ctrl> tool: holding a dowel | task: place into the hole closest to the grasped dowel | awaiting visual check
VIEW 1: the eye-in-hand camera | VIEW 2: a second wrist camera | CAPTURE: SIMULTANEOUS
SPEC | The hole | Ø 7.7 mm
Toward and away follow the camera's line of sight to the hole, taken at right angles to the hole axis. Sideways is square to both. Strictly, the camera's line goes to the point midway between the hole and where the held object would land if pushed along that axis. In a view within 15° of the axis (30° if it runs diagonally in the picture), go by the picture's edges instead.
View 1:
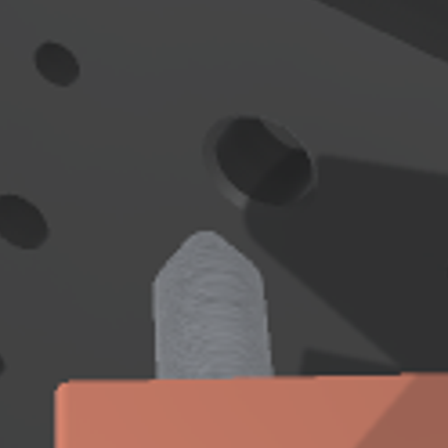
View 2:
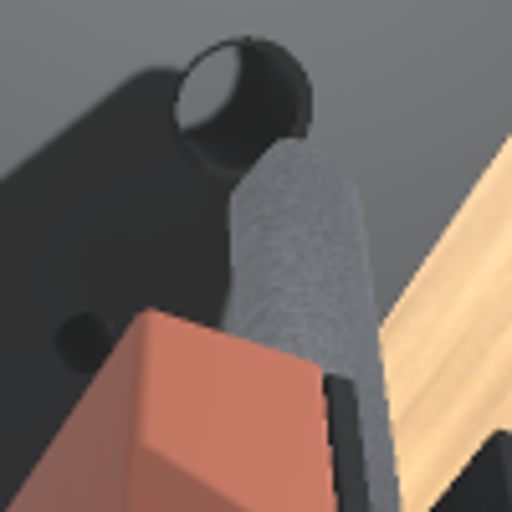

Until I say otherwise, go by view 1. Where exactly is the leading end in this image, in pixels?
[204, 244]

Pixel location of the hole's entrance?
[259, 167]

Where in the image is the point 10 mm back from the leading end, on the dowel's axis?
[212, 347]

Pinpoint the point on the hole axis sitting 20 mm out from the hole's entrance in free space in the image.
[136, 336]

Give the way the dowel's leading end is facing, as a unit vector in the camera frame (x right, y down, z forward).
[-0.04, -0.60, 0.80]

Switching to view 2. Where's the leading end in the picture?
[289, 155]

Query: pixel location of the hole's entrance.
[241, 110]

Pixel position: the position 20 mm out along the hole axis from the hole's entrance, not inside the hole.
[348, 207]

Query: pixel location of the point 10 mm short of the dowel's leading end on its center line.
[301, 279]

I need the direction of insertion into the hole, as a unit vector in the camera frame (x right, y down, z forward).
[-0.27, -0.20, 0.94]

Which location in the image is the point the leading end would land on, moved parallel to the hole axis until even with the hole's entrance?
[241, 111]

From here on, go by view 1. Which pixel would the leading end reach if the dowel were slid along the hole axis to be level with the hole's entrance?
[260, 167]

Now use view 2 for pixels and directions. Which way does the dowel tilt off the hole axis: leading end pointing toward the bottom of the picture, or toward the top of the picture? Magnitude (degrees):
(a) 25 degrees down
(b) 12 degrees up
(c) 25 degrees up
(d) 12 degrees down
c

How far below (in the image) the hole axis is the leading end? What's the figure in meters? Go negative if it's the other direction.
0.000

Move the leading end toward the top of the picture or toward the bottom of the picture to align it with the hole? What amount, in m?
0.000 m
